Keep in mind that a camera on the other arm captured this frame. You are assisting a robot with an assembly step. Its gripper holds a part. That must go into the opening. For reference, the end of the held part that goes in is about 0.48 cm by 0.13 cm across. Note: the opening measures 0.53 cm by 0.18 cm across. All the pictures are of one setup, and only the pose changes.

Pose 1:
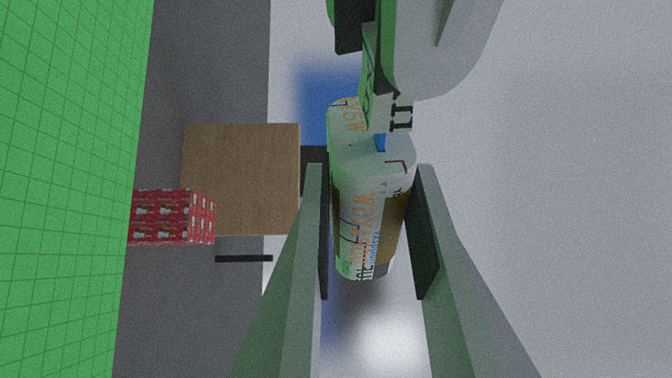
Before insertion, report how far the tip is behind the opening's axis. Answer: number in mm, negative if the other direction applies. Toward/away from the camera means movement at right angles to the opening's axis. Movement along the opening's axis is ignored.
0

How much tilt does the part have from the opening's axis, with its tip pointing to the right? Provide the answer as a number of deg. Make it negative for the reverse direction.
0

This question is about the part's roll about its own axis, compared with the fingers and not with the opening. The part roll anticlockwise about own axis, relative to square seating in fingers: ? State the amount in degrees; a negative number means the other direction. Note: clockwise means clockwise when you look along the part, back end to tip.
-18
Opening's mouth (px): (379, 144)
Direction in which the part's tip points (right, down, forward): [0.00, 0.66, 0.75]

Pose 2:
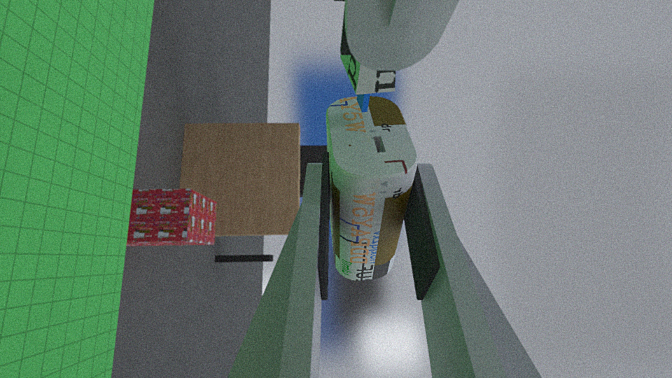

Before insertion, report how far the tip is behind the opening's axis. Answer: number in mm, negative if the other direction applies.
+10

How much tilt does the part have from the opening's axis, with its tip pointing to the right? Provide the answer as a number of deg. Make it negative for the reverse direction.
-4
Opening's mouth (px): (379, 144)
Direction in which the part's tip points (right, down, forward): [-0.05, 0.62, 0.79]
